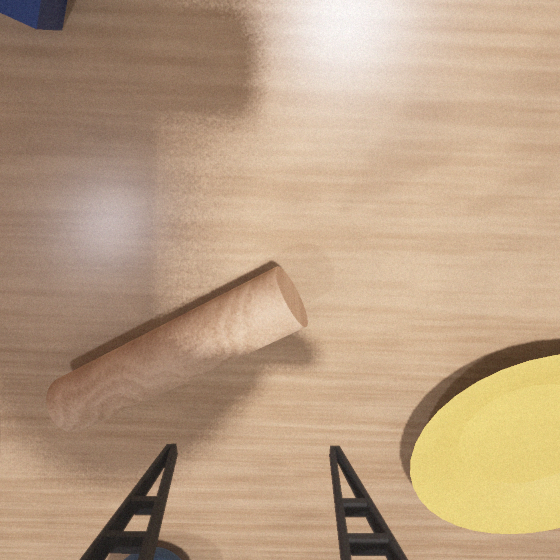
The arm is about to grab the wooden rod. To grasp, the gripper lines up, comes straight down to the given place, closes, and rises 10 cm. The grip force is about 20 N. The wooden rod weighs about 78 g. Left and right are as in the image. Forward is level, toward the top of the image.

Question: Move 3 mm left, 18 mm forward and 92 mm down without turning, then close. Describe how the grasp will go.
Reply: A finger catches its edge, and pushes it aside.

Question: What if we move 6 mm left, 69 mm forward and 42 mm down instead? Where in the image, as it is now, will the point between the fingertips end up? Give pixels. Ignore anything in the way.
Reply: (237, 199)

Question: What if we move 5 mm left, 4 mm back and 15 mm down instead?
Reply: (241, 421)

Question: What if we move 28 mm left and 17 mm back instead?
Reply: (171, 483)

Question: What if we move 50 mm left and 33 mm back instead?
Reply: (115, 512)

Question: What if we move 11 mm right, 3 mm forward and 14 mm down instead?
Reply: (286, 411)

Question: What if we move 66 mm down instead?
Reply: (261, 329)

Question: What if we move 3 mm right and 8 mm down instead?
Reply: (264, 430)
